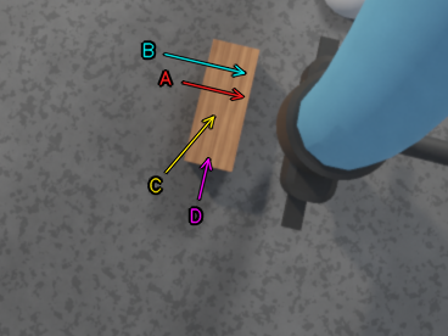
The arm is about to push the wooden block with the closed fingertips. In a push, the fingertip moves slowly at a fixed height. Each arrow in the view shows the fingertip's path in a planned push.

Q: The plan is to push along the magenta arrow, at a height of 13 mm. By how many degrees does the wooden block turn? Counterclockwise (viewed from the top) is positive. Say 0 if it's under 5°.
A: 0
